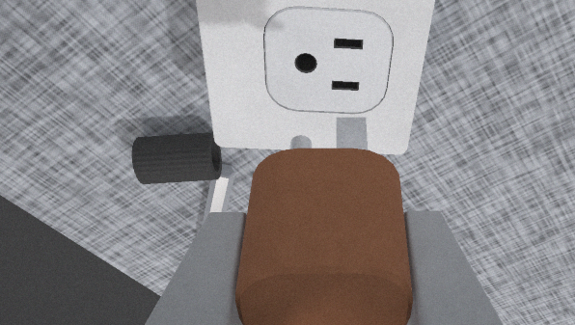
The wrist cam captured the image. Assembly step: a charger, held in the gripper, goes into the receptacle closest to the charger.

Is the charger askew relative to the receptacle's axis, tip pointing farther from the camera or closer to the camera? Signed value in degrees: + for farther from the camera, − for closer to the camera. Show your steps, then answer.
If it were straight, the charger would be seen about 39° from end-on
It's seen about 39° from end-on
Its tail end leans 39 - 39 = 0°
Answer: 0
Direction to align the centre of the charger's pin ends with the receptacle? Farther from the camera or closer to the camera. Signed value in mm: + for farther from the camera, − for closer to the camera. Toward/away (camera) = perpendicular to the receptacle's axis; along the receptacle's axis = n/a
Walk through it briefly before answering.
Tip at [327, 142], receptacle at [327, 64]
Gap along the axis ≈ 36.2 mm
Pushed straight in, it lands at [328, 55]
Its miss has a component of 8.7 px closer to the camera
Scale that way ≈ 3.35 px/mm
Offset = 8.7 / 3.35 = 2.6 mm
Answer: 2.6
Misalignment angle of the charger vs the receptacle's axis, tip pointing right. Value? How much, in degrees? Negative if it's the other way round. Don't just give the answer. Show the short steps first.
Tip at [327, 142]
30 mm back along its center line: [325, 244]
If it were straight, that would be at [326, 243]
The difference has a component of 0.9 px left
At about 5.35 px/mm, that's 0.9 / 5.35 = 0.2 mm
Its tail end leans asin(0.2 / 30) = 0° that way
Answer: 0
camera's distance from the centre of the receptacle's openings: 15.9 cm
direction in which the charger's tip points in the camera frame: [-0.02, -0.74, 0.67]
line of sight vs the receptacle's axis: 31 deg
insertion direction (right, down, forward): [-0.02, -0.74, 0.67]
